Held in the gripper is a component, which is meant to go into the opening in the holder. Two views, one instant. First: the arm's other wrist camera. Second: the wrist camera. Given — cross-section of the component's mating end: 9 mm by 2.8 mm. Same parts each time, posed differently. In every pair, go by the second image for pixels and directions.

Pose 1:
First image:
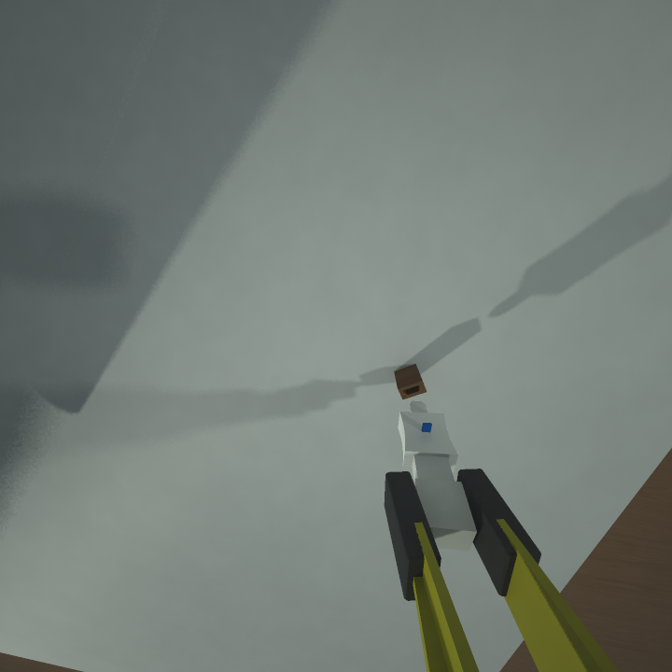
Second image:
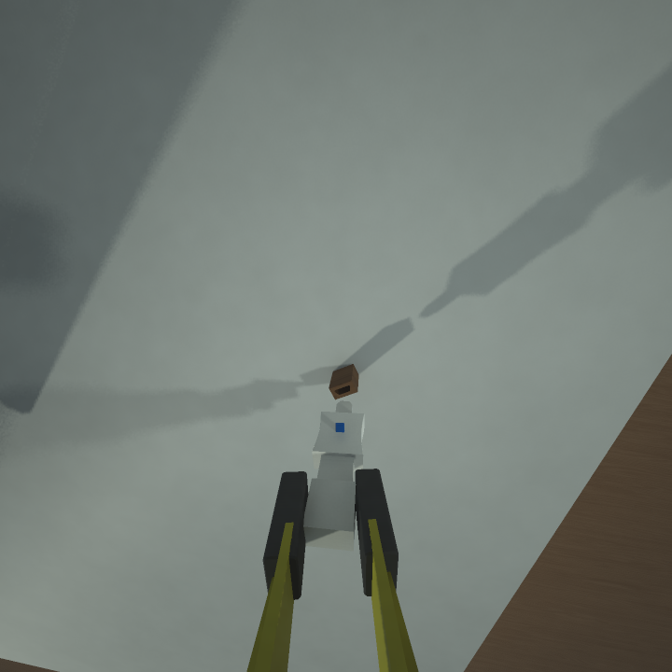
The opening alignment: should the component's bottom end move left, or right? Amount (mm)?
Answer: Left, 2.1 mm
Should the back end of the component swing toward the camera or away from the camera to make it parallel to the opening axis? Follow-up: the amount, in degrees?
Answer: Toward, 8°
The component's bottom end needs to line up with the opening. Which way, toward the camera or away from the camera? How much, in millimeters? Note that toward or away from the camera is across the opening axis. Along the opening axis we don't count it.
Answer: Toward, 3.0 mm
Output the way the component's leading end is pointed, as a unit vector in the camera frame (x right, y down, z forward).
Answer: [0.11, -0.49, 0.87]

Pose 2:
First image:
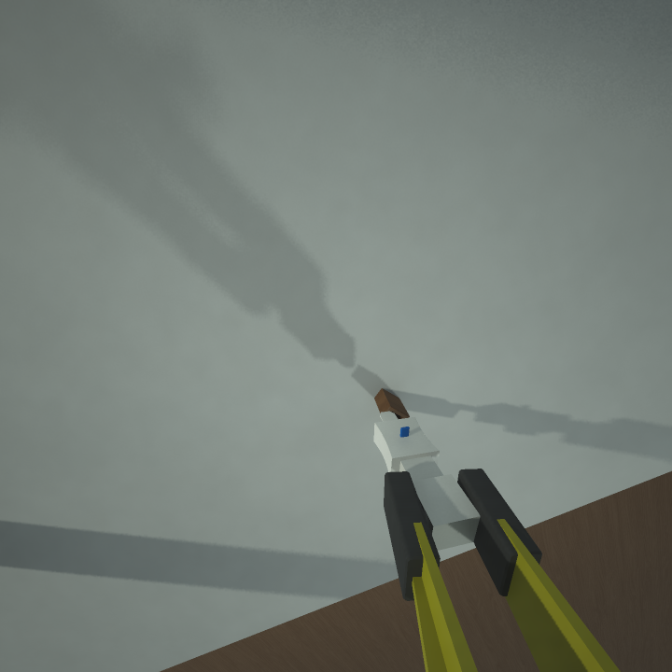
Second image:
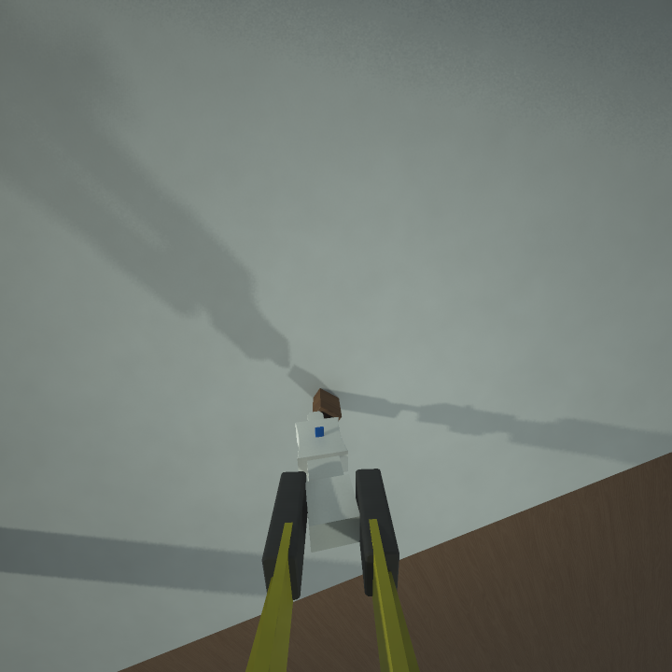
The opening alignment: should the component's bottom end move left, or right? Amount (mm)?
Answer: Right, 7.5 mm
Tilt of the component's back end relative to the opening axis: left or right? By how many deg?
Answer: Right, 6°
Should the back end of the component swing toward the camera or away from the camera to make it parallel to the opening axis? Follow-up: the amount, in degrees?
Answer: Toward, 2°
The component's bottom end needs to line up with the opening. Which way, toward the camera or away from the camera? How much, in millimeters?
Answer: Away, 4.9 mm
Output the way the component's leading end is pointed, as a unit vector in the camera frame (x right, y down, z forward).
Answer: [-0.19, -0.36, 0.92]

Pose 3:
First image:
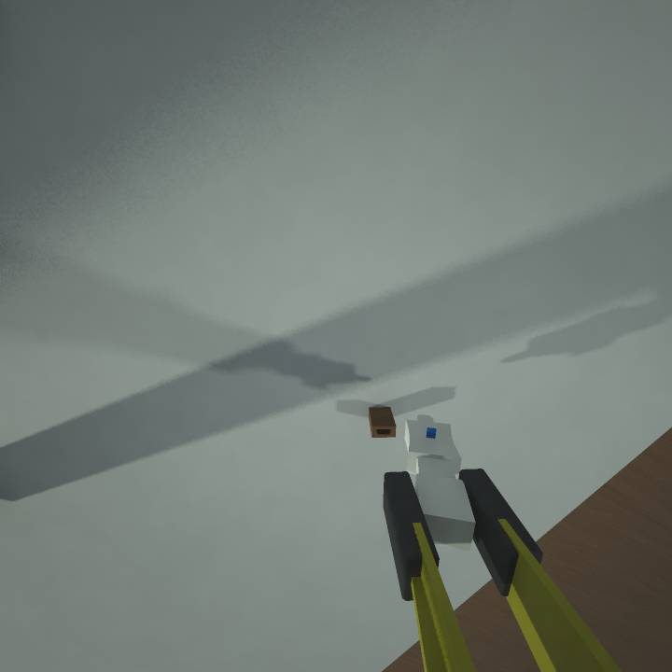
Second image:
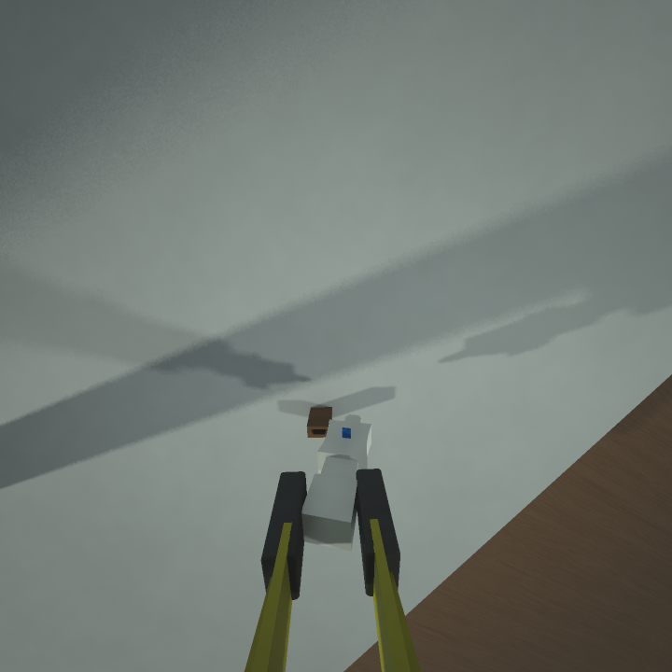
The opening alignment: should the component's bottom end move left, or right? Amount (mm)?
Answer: Left, 21.0 mm
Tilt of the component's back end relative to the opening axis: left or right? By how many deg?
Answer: Left, 10°
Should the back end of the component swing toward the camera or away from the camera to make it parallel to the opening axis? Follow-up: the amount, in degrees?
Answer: Toward, 1°
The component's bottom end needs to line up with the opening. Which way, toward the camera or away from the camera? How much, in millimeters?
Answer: Away, 17.8 mm
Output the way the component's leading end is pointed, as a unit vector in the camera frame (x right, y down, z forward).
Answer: [0.20, -0.31, 0.93]

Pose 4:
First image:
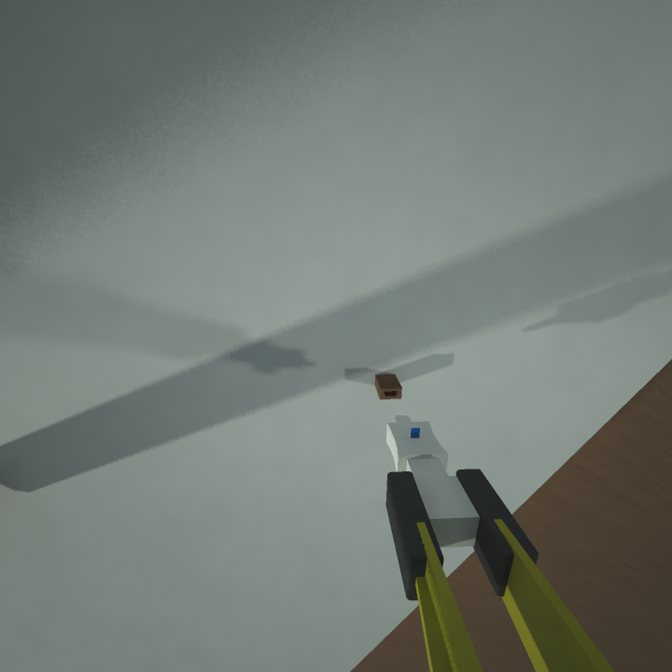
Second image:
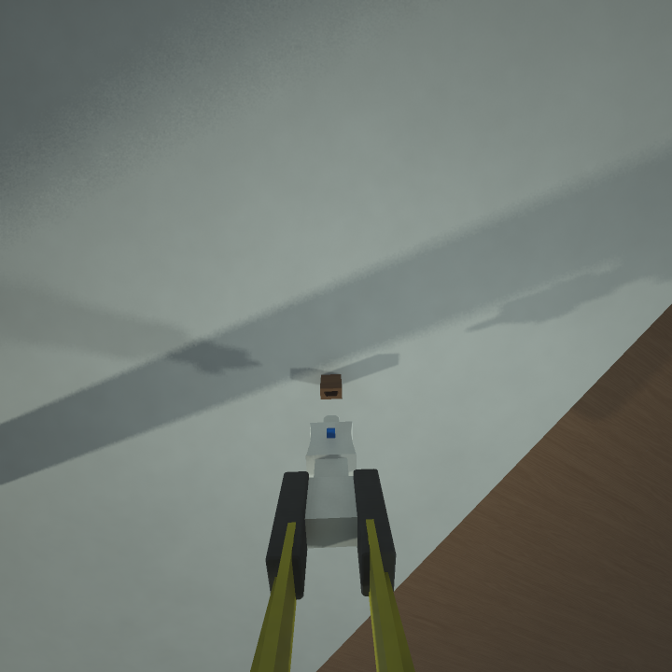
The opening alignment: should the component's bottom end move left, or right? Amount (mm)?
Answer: 0.0 mm
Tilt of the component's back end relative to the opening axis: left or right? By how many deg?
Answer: 0°
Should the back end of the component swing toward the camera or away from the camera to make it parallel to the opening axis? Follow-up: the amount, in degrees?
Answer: 0°
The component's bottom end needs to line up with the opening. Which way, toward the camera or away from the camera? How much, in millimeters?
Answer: 0.0 mm
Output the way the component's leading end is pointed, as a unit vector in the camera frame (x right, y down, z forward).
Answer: [-0.03, -0.30, 0.95]

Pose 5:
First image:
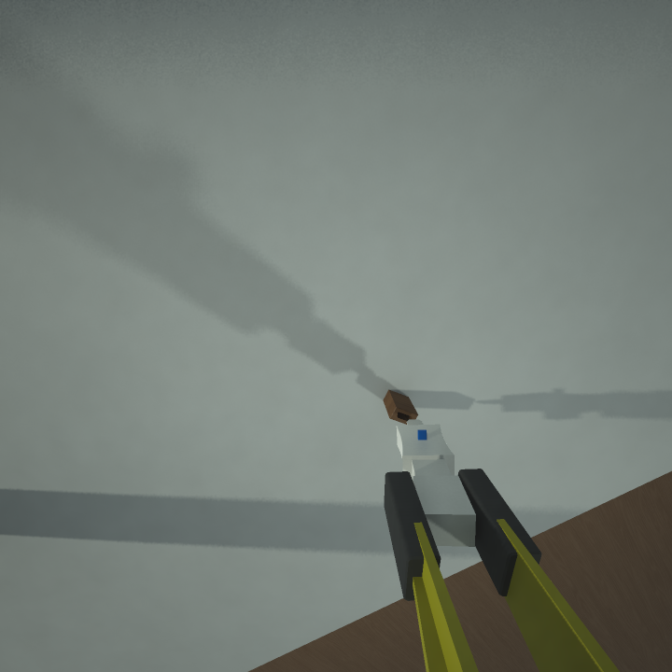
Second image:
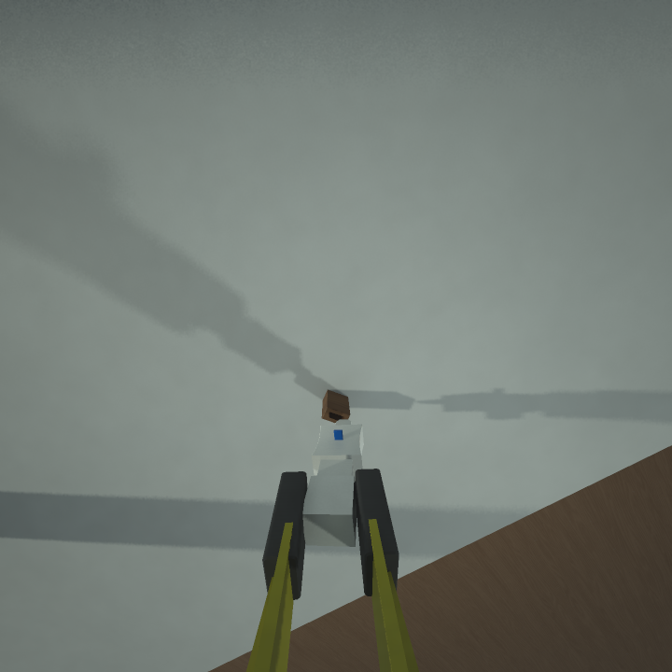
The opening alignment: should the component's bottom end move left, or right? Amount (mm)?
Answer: Left, 4.8 mm
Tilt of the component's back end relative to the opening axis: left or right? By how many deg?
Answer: Left, 7°
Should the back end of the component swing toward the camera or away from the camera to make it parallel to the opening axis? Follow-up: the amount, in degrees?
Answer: Away, 3°
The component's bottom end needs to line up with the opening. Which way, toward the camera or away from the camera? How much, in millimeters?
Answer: Toward, 0.7 mm
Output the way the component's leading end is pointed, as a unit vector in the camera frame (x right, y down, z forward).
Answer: [0.10, -0.25, 0.96]

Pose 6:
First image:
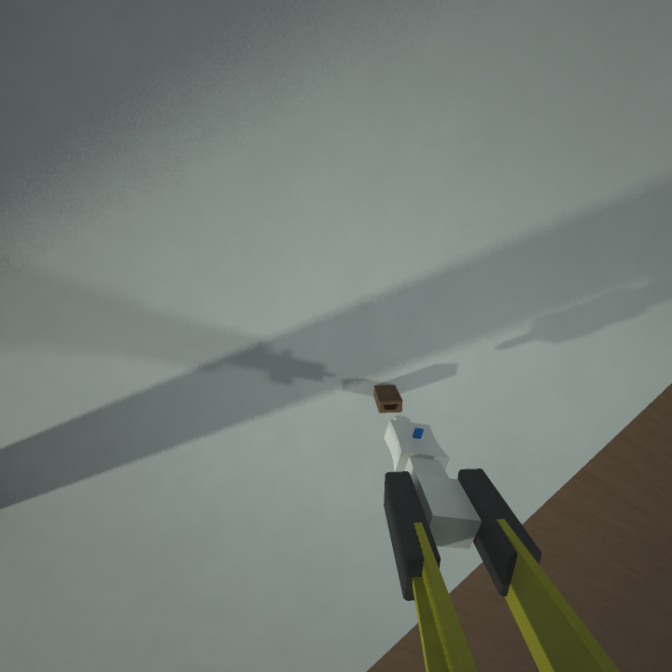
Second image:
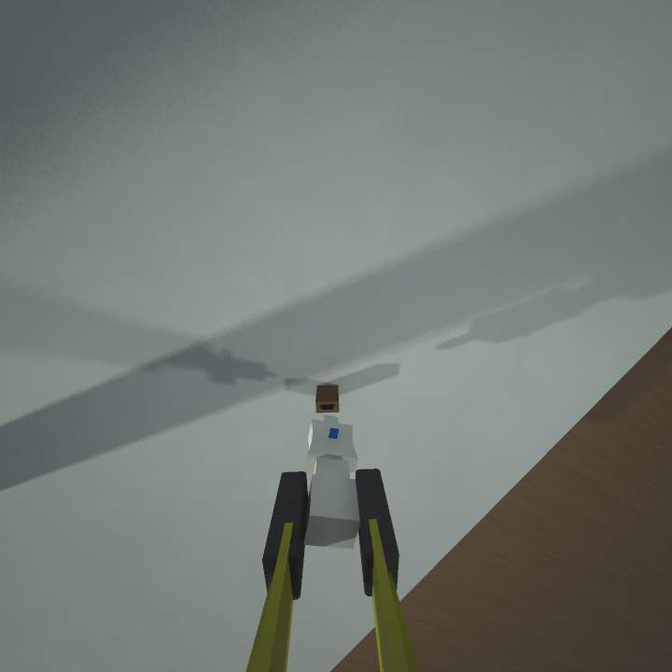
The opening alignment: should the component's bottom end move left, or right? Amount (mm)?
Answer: Left, 2.0 mm
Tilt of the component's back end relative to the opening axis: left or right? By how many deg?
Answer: 0°
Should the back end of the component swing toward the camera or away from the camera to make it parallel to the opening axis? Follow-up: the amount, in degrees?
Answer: 0°
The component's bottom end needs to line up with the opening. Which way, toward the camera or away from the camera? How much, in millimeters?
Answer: Away, 3.1 mm
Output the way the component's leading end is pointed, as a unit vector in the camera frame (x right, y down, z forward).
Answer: [-0.03, -0.30, 0.95]
